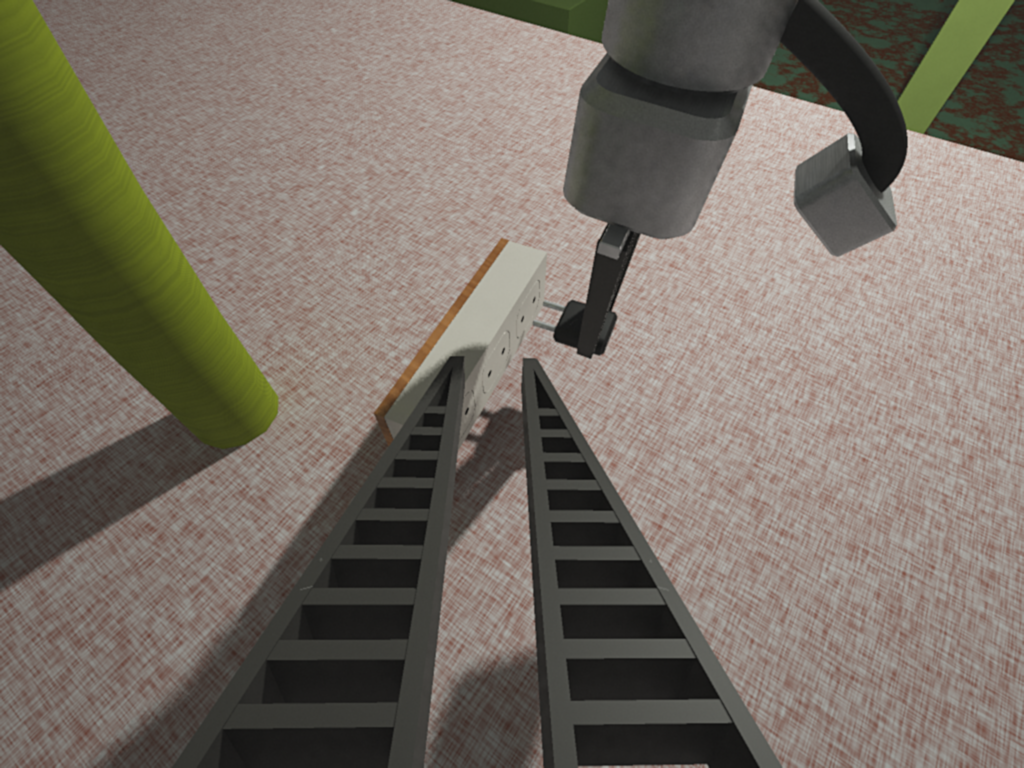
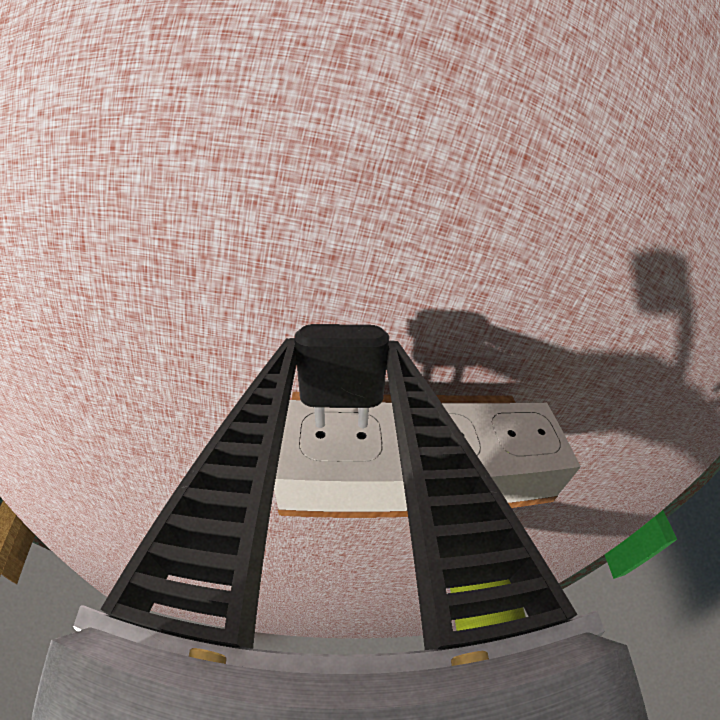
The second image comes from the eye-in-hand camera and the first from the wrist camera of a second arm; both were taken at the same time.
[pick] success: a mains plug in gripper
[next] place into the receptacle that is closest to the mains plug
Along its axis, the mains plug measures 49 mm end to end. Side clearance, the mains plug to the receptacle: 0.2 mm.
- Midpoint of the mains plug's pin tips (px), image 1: (538, 312)
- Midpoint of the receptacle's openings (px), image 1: (528, 309)
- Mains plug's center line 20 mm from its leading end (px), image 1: (567, 321)
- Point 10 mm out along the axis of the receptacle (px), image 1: (542, 314)
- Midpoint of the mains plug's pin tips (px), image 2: (341, 425)
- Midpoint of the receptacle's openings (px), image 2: (341, 435)
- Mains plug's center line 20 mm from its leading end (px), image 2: (341, 392)
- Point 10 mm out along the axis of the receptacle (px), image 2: (341, 420)
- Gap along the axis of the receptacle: 7 mm
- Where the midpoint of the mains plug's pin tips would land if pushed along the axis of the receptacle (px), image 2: (341, 435)
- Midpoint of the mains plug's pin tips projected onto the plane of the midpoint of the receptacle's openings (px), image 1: (528, 309)
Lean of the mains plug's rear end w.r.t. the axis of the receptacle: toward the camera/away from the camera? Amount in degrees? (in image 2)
1° away
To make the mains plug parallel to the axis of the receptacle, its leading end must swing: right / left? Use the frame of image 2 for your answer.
Left
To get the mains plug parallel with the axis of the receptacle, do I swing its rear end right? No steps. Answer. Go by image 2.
Yes
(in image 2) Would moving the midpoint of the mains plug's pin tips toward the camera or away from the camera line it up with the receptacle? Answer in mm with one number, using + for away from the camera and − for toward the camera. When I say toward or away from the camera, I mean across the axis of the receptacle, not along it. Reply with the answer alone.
0
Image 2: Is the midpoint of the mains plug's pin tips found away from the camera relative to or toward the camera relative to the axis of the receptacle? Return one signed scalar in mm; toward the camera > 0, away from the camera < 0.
0
